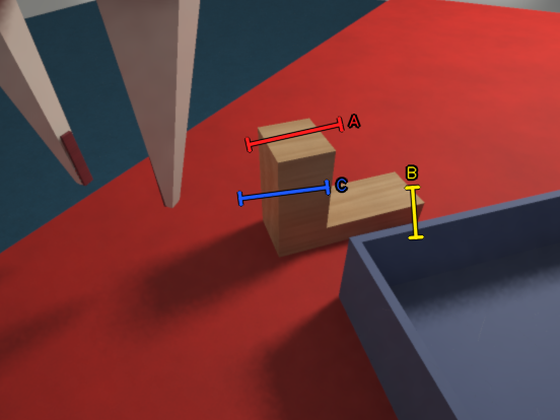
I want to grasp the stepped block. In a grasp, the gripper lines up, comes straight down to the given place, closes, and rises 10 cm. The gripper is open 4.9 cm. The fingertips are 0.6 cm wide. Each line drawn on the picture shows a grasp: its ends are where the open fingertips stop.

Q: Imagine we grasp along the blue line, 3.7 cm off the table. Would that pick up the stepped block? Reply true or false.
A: true
